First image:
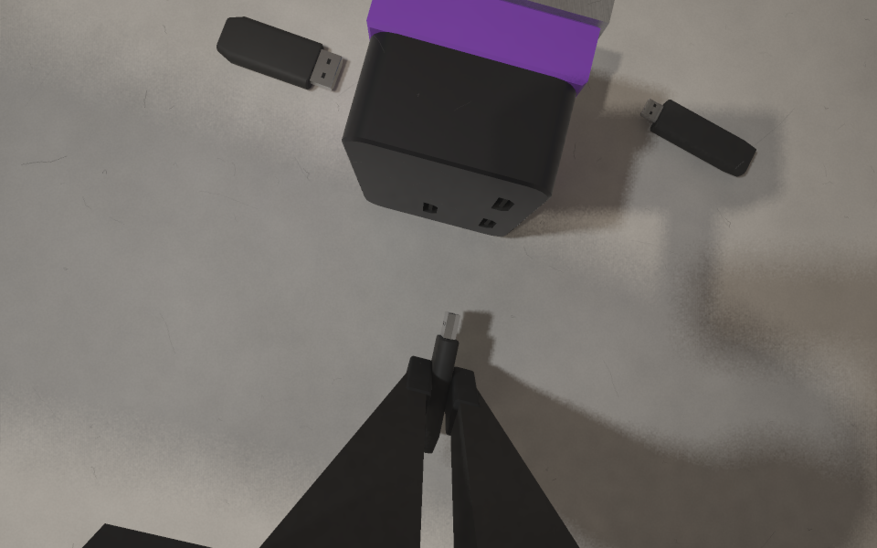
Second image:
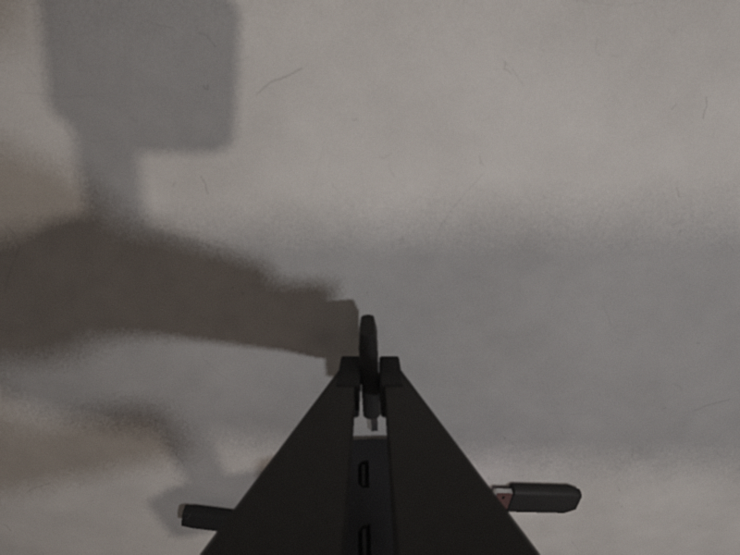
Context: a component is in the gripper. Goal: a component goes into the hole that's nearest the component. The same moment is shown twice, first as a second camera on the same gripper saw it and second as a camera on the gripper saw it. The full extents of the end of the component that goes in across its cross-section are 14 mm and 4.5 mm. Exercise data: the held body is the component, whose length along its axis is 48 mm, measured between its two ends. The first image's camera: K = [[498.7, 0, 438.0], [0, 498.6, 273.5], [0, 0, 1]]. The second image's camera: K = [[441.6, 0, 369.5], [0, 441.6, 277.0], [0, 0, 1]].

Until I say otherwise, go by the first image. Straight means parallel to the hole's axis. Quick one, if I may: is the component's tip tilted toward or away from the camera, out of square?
Toward
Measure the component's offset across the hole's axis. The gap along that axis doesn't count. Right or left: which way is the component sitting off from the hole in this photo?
left
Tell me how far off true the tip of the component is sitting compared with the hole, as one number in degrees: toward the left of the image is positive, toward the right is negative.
2°
